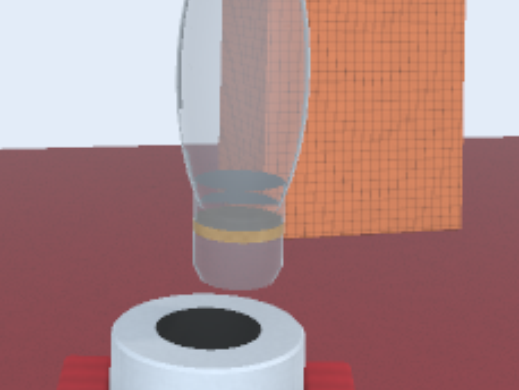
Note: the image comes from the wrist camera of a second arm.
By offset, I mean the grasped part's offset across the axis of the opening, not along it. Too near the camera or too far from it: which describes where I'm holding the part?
Too far from it.

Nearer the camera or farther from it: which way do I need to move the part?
Nearer the camera.

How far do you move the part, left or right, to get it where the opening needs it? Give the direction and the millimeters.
3.4 mm left

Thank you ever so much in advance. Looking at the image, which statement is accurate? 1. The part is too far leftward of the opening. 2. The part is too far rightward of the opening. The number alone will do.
2
